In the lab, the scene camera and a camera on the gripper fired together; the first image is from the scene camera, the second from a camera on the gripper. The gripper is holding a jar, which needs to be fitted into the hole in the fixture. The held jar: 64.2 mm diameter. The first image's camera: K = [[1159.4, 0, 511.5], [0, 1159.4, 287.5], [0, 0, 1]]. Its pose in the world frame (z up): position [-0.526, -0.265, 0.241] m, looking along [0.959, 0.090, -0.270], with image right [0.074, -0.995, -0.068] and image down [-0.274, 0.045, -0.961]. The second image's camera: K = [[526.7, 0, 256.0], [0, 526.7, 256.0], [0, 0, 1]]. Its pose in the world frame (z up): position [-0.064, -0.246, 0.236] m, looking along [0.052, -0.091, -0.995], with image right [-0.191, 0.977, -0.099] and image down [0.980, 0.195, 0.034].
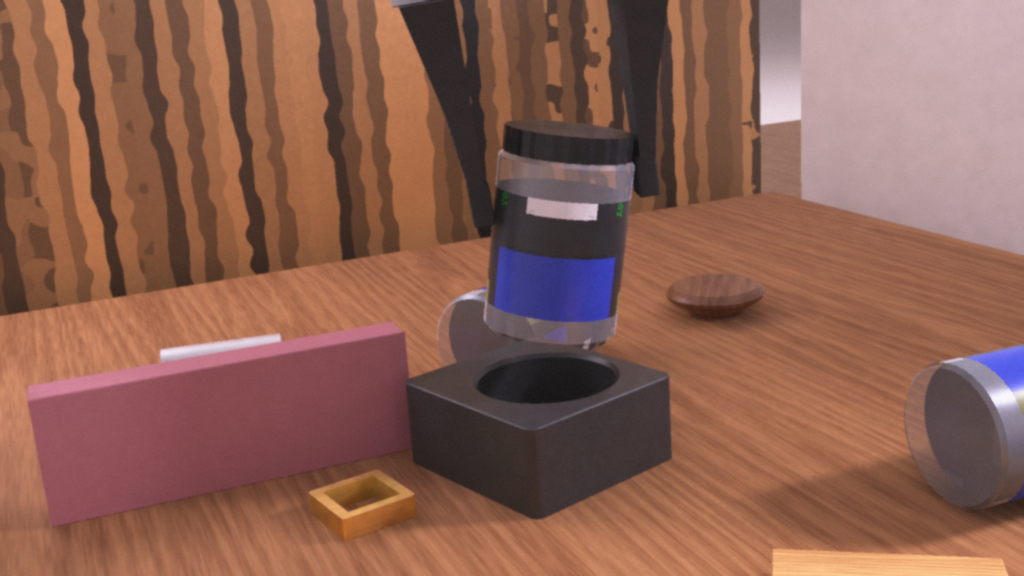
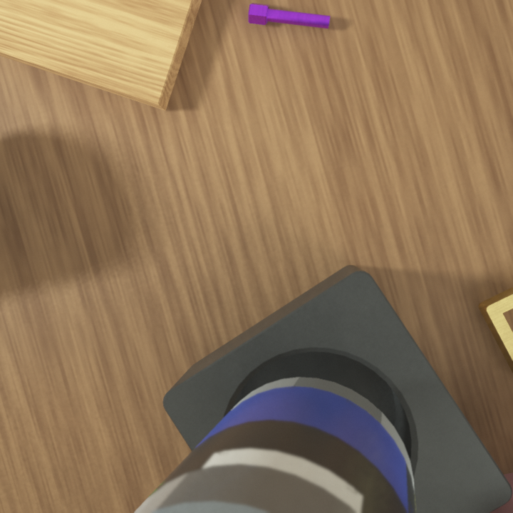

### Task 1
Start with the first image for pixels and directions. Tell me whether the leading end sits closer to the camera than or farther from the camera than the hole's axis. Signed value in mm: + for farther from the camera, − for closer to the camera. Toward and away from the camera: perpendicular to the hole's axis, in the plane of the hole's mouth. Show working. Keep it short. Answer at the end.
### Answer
The first image: leading end at (549, 328), hole at (546, 376)
The second image: leading end at (309, 474), hole at (317, 445)
Let g be the gap along the axis, d the offset away from the first image's camera, and s the offset to the right in the first image
s ≈ 2.9 mm
In the first image it looks 23.4 mm out along the axis: 0.94 g + 0.34 d = 23.4
In the second image it looks 8.9 mm out along the axis: 0.37 g + 0.92 d - 0.16 s = 8.9
Solving: g = 24.8 mm, d = 0.2 mm
Answer: 0.2
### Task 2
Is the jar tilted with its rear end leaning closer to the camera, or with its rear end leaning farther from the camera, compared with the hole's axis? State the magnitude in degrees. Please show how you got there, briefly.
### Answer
If it were straight, the jar would be seen about 72° from end-on
It's seen about 74° from end-on
Its rear end leans 74 - 72 = 2° farther from the camera, so its leading end points closer to the camera
Answer: farther, 2°
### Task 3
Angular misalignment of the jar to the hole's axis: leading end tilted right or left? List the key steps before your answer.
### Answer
Leading end at (549, 328)
50 mm back along its center line: (559, 227)
If it were straight, that would be at (542, 227)
The difference has a component of 16.5 px right
At about 2.1 px/mm, that's 16.5 / 2.1 = 7.9 mm
Its rear end leans asin(7.9 / 50) = 9° that way, so its leading end points left
Answer: left
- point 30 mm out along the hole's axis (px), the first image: (542, 318)
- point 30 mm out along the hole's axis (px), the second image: (319, 482)
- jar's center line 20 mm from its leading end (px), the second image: (298, 505)
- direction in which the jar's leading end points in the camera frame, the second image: [0.26, -0.04, 0.97]
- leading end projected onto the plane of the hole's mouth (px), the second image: (309, 444)
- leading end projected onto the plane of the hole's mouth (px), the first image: (552, 375)
